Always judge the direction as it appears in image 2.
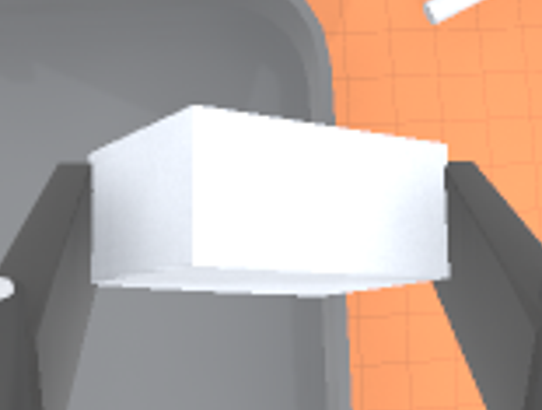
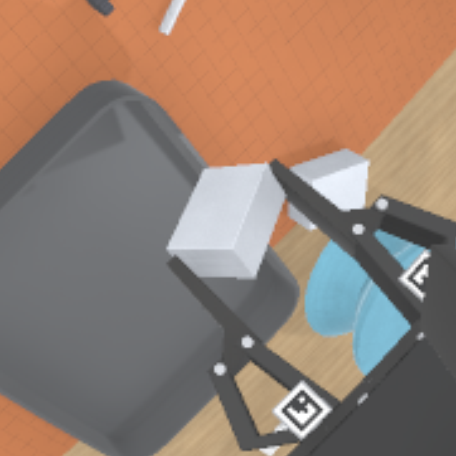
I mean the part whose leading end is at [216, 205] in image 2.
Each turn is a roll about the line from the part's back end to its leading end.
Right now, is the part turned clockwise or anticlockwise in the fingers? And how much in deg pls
anticlockwise, 31°
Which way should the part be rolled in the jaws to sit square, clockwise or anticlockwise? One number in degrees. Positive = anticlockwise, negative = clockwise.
-31
